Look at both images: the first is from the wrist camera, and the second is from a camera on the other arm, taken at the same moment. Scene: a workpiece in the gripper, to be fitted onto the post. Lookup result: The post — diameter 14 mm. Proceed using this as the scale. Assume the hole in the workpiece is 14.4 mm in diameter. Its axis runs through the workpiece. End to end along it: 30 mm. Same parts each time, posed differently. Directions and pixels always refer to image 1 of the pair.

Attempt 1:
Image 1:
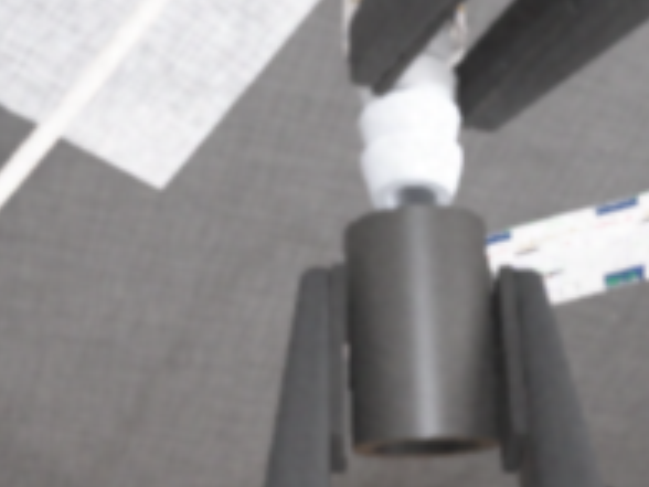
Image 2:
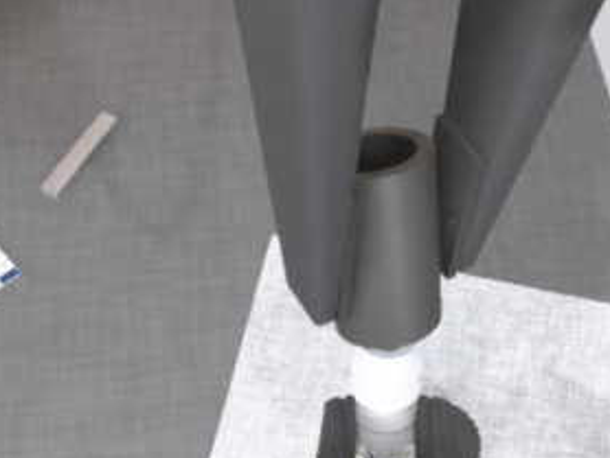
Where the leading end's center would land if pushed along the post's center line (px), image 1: (412, 199)
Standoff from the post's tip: 5 mm

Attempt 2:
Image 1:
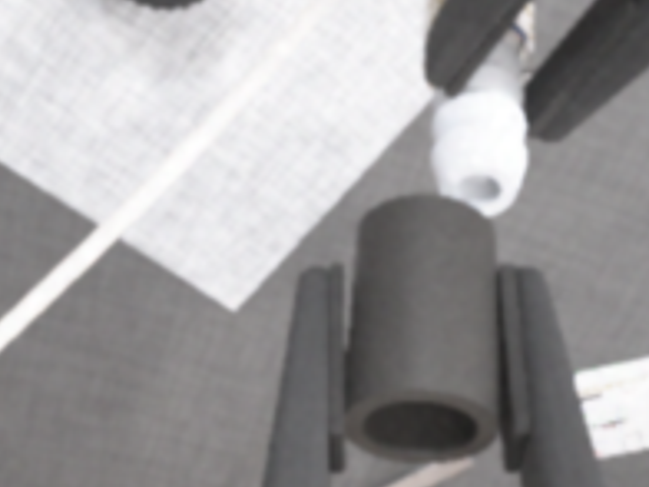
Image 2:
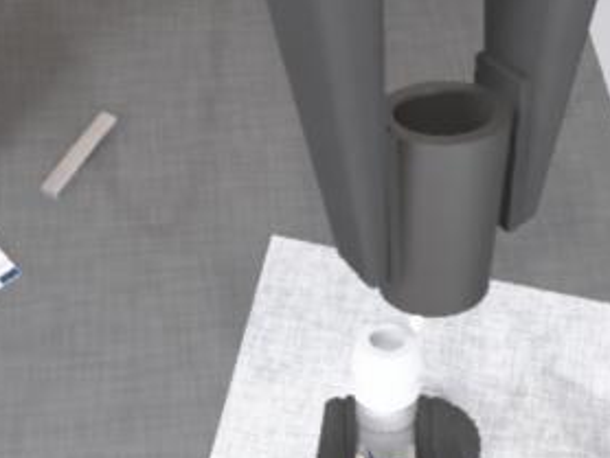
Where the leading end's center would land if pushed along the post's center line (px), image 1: (426, 178)
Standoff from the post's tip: 11 mm

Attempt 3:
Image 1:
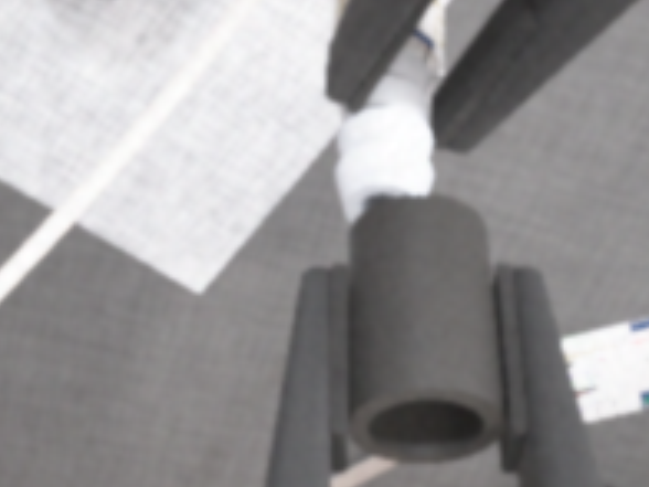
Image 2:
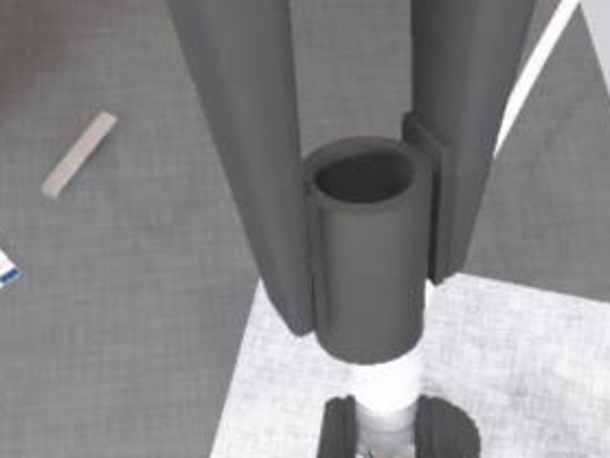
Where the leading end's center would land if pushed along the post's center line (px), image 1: (417, 203)
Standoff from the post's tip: 6 mm

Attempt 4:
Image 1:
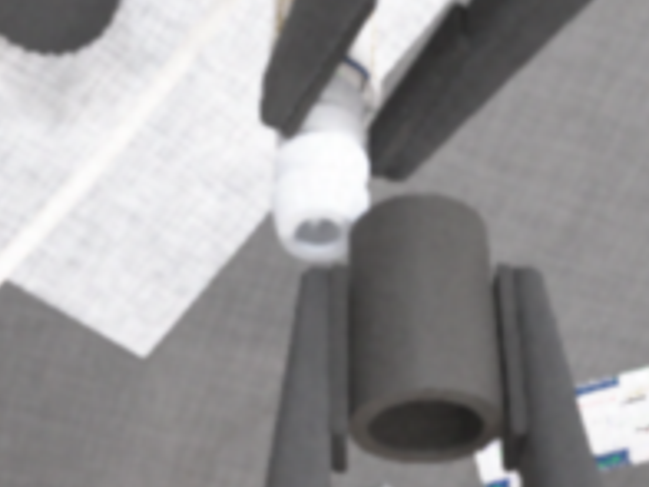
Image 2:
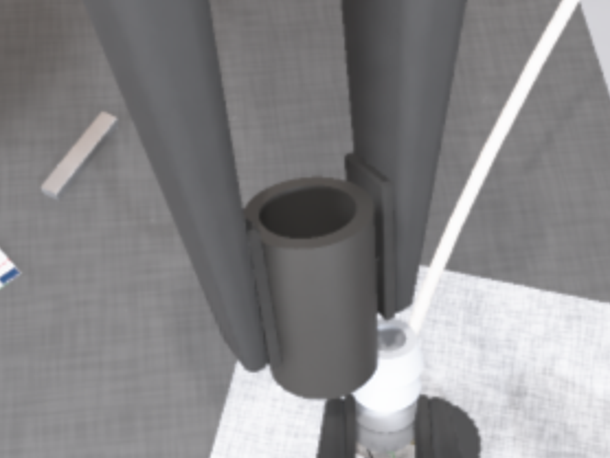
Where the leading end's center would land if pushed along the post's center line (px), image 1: (416, 230)
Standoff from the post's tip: 1 mm

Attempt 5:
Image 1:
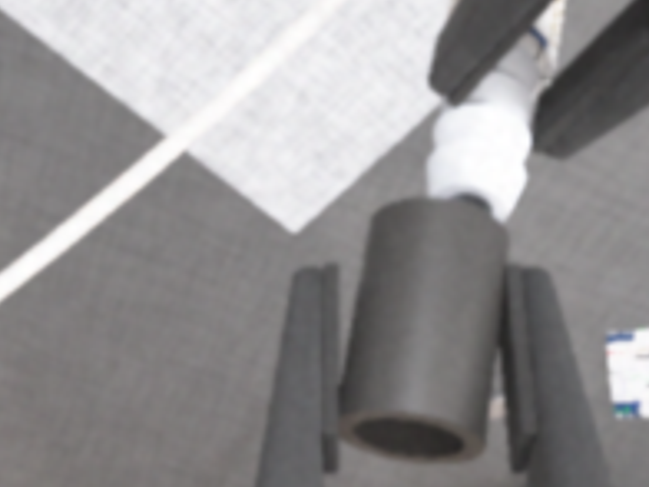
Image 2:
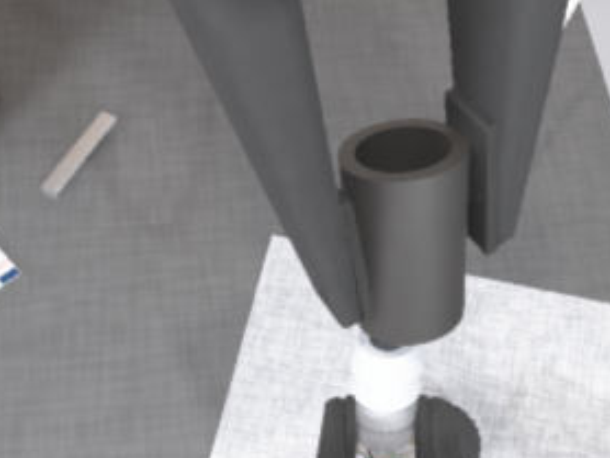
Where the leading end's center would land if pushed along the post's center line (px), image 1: (445, 198)
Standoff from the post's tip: 6 mm
